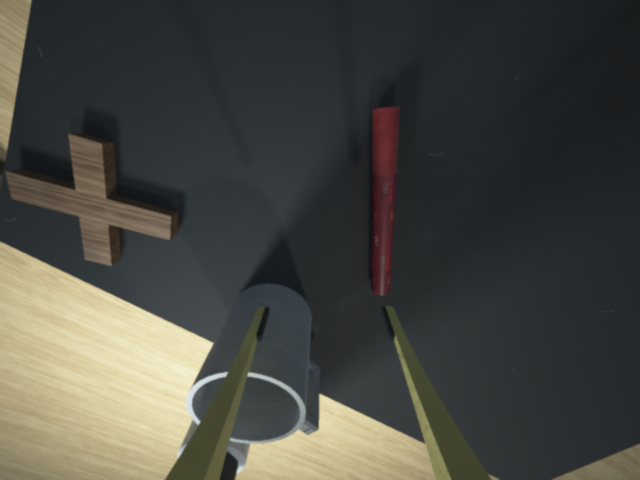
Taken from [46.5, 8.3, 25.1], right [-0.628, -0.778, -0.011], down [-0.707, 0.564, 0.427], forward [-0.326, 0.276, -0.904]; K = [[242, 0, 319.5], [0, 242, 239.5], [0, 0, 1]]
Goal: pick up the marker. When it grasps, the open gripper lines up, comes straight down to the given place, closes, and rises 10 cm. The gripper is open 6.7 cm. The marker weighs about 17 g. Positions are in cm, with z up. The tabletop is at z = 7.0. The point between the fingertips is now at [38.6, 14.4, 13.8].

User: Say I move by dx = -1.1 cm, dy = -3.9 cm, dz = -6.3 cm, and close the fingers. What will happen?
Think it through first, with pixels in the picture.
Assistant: Open fingertips: [329, 240] and [413, 239]
Their height above the table: 0.5 cm
Way in: clear.
The fingers overlap it by 1.1 cm from their tips.
Width at the pads: 1.5 cm
Once gripped, the pads press on it head-on.
Weight: about 17 g
Center of mass: [382, 213], 2.4 cm horizontally from the middle of where it's gripped
The pads can hold that.
Answer: It's held firmly, and lifts cleanly.

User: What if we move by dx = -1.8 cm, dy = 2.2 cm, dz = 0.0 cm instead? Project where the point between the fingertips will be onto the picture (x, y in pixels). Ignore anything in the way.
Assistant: [315, 342]

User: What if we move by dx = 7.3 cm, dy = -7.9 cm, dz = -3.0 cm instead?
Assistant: [355, 111]

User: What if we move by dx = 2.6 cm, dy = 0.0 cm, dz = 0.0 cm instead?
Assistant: [296, 280]
